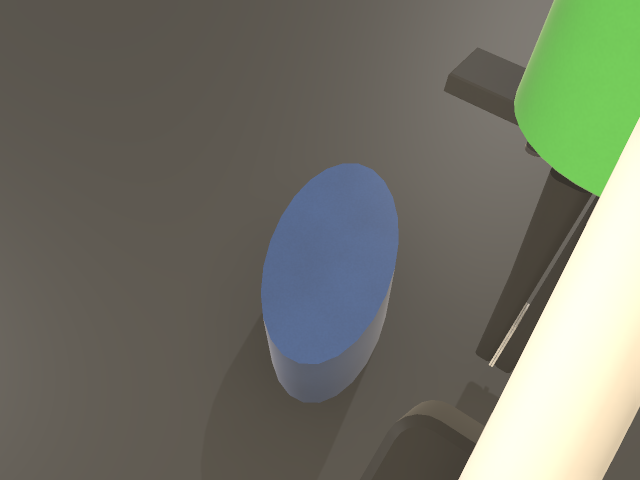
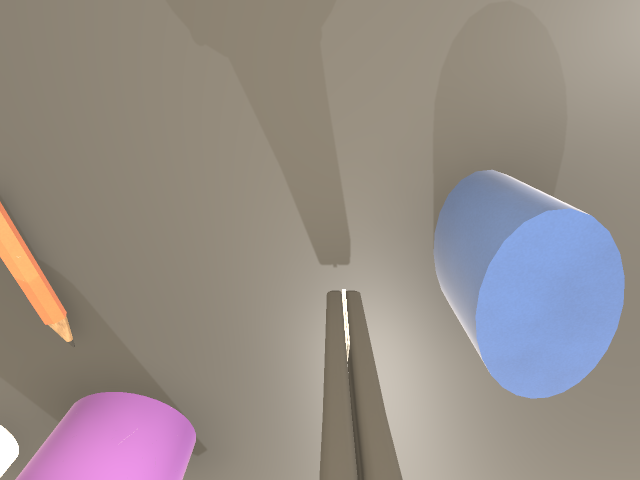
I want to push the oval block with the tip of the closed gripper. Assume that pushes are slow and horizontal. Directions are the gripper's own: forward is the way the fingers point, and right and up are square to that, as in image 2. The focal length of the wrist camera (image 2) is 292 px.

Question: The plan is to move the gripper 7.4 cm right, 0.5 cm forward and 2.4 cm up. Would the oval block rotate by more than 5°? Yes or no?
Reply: Yes
